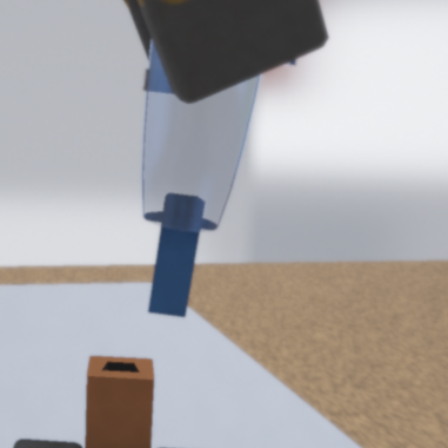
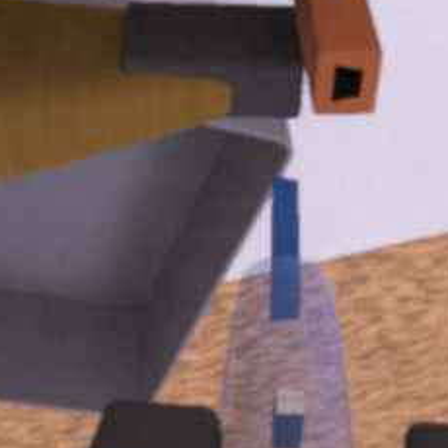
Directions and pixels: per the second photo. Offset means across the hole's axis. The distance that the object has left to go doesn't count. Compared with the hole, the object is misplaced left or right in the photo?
Left
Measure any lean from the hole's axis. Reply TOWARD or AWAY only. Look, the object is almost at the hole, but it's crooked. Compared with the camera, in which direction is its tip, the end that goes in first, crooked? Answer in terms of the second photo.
TOWARD
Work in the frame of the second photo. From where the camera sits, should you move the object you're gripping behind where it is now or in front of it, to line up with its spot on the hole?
In front
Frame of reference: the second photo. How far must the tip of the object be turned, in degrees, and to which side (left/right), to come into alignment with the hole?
6 degrees, left
